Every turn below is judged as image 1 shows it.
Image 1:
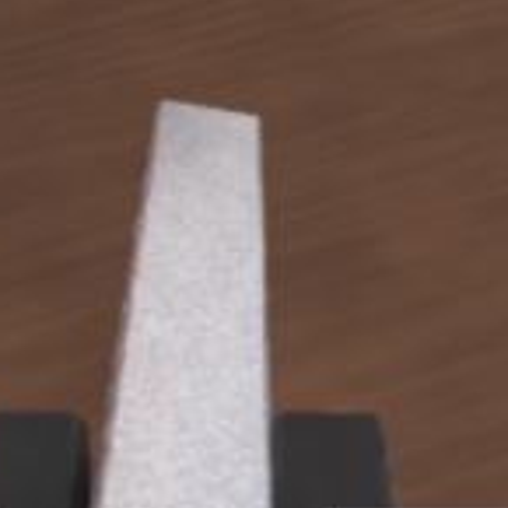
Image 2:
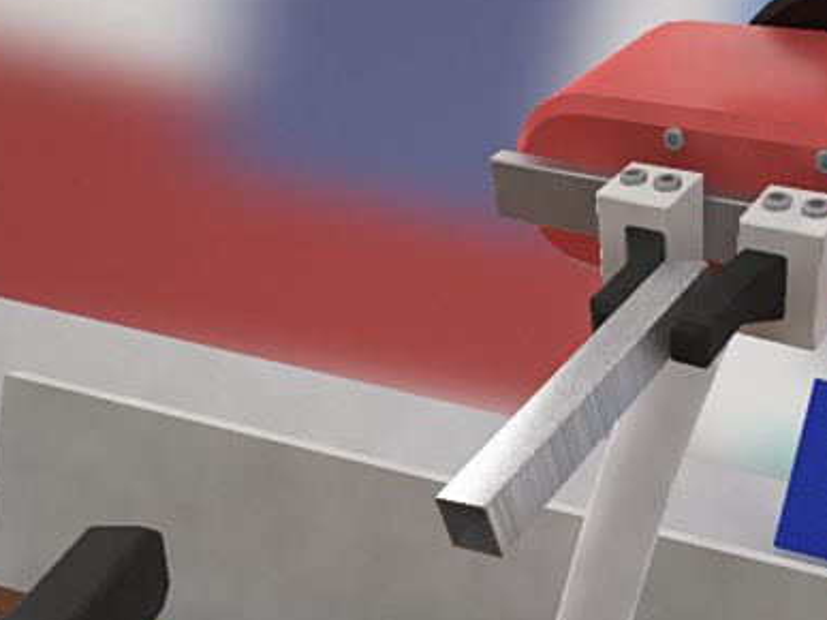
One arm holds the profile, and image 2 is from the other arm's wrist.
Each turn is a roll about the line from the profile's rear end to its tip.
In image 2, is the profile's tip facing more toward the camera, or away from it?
Toward
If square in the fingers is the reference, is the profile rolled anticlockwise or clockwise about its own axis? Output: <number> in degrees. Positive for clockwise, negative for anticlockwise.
11
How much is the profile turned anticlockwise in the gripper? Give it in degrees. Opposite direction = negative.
-11
